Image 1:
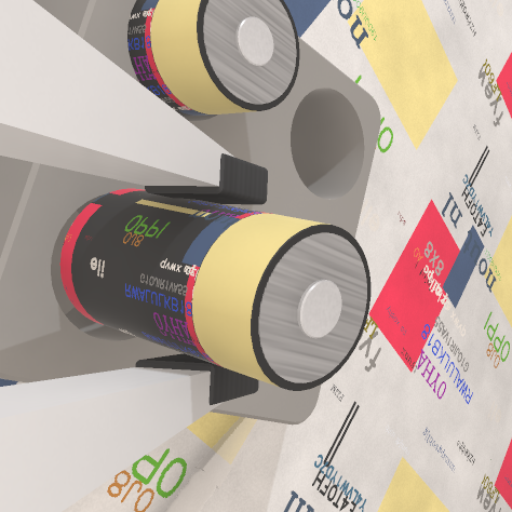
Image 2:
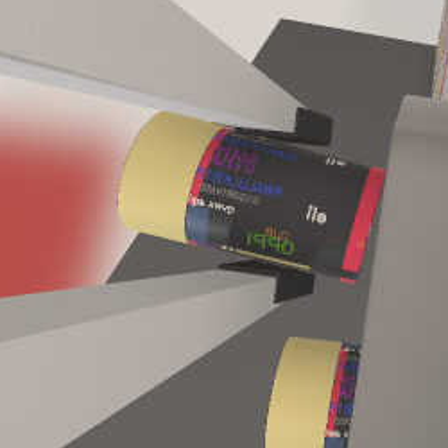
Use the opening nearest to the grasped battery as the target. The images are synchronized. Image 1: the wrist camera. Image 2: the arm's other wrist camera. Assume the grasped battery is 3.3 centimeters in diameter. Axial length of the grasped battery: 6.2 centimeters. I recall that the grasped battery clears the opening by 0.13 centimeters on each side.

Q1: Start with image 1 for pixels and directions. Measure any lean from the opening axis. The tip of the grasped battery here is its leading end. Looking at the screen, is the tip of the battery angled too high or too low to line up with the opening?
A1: Too high
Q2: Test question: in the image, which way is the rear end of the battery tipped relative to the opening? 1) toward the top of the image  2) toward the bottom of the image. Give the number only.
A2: 2
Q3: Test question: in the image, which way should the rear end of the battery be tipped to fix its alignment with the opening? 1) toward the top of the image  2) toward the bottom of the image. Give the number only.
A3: 1
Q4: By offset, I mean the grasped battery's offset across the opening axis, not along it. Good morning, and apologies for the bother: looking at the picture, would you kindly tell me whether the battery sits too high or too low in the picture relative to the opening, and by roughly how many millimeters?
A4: Too high, by 2.2 mm
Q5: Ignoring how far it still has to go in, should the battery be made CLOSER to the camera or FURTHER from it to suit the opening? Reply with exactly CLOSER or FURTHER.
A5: FURTHER
